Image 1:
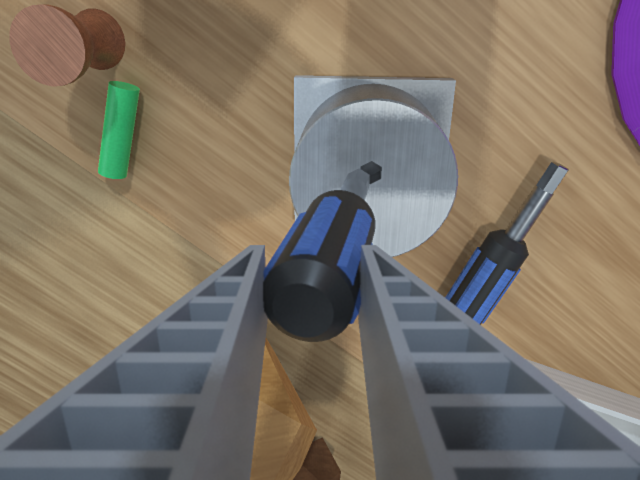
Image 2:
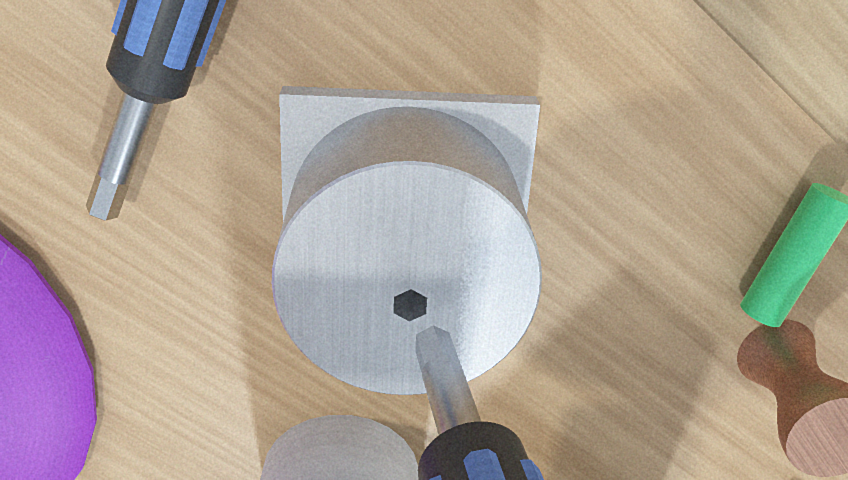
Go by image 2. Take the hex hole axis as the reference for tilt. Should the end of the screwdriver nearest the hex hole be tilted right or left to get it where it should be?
right

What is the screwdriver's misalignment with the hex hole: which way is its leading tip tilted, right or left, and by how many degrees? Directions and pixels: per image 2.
Left, 8 degrees

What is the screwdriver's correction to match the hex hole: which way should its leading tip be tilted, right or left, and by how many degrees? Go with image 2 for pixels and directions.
Right, 8 degrees

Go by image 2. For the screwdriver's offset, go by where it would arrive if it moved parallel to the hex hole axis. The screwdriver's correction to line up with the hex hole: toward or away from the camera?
Toward

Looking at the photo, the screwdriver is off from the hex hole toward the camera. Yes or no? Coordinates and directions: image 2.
No

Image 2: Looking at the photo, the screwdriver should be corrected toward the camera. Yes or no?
Yes

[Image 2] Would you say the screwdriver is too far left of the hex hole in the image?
No
